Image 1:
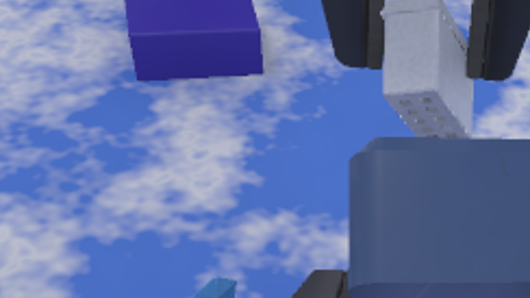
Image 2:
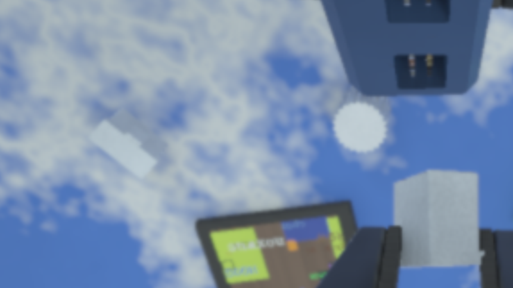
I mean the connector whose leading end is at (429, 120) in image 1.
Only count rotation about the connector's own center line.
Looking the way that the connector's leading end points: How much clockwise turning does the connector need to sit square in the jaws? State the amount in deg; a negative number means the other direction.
-22
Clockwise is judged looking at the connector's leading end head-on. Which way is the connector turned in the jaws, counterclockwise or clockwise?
Counterclockwise
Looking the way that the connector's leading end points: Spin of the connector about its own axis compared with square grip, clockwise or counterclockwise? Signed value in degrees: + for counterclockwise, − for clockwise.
-22
